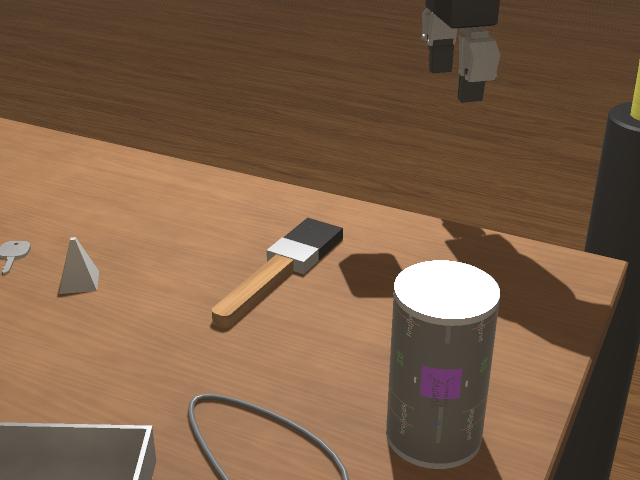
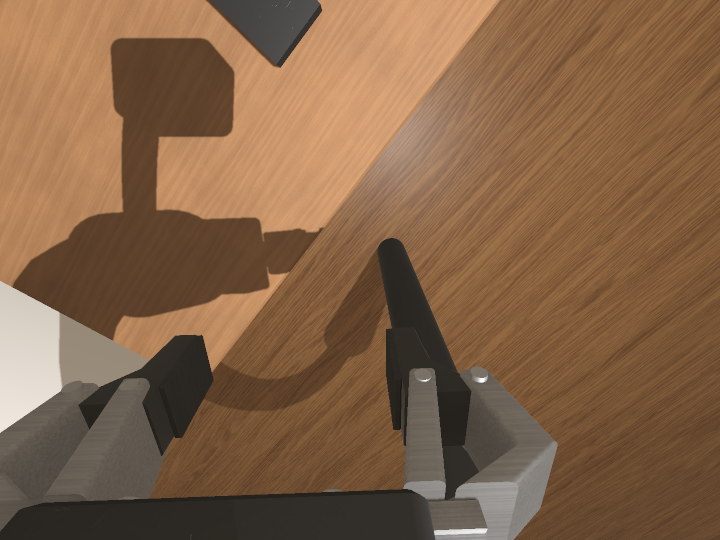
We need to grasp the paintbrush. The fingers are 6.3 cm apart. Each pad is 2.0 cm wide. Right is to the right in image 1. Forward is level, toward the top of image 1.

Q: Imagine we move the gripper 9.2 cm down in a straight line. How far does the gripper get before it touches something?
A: All the way
